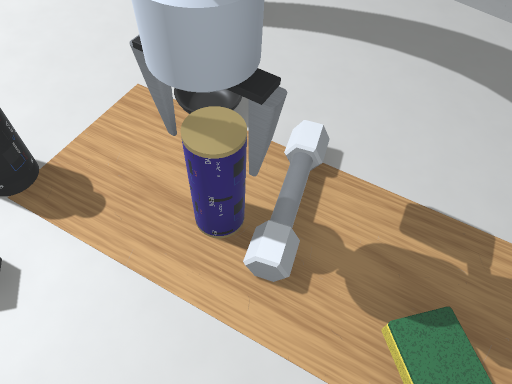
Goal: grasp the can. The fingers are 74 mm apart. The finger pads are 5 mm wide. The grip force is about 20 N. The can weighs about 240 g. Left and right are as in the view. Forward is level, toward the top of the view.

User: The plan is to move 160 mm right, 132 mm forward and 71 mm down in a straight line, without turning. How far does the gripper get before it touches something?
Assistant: All the way
